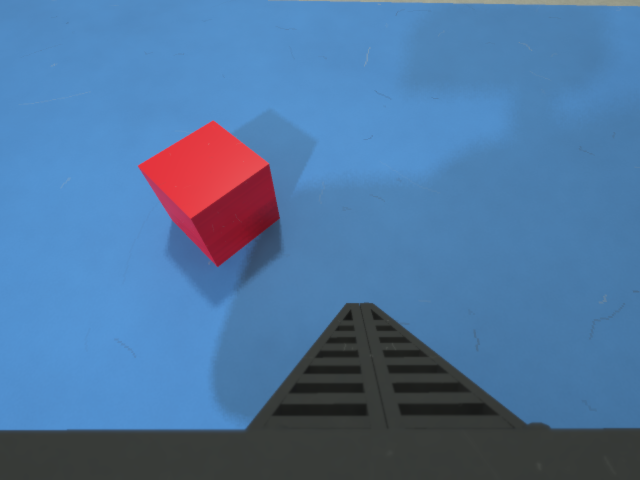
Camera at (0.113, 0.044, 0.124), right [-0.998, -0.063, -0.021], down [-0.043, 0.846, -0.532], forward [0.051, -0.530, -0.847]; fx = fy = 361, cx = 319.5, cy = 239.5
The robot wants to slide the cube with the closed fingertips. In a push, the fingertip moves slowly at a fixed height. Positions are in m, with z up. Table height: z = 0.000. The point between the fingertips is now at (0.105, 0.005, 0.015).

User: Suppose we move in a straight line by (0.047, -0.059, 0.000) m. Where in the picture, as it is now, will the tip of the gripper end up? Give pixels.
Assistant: (243, 172)

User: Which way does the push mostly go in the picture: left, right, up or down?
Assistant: up

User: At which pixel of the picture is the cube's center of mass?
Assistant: (215, 194)

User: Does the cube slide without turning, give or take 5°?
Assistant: No
